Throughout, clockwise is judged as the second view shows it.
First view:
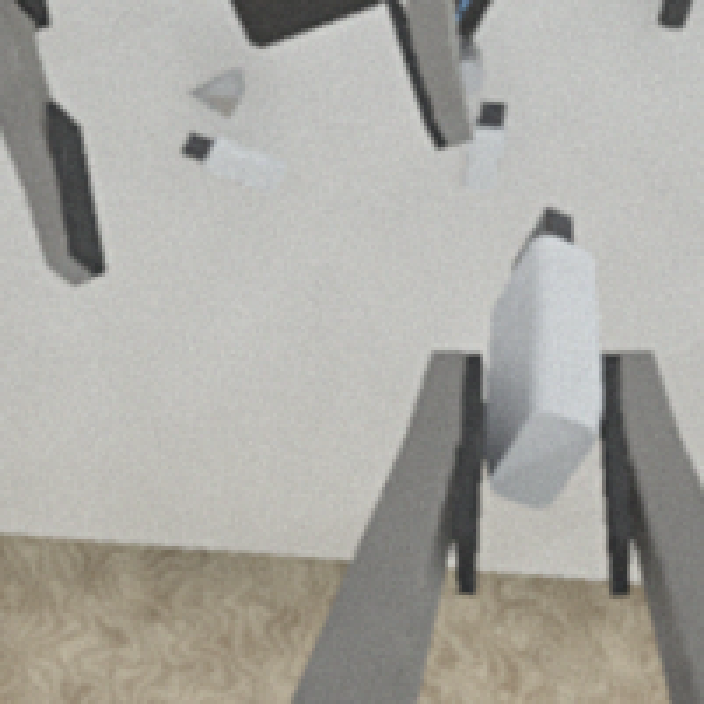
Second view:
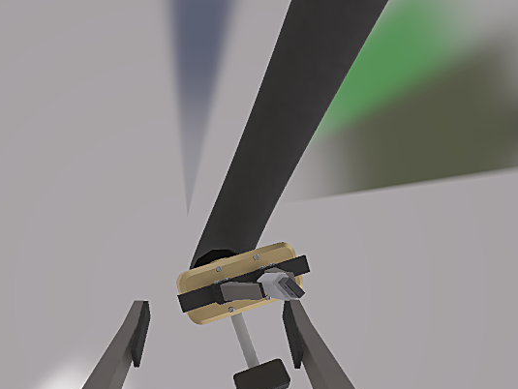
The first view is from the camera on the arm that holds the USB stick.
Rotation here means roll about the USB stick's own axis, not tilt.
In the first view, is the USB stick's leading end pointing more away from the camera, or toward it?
away
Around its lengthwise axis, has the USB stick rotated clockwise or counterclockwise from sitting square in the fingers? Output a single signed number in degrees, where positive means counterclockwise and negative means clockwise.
+27
